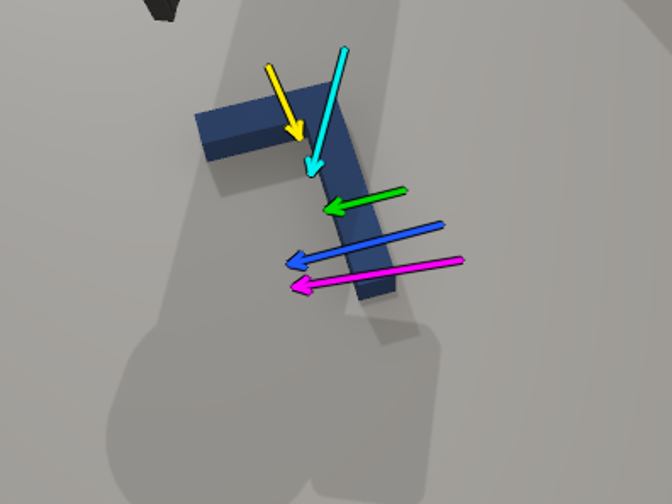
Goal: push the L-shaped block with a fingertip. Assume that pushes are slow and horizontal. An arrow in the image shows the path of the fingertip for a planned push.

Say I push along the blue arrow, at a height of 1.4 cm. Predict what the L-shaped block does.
It slides, and turns clockwise by about 35° (seen from above).

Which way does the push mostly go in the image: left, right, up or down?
left
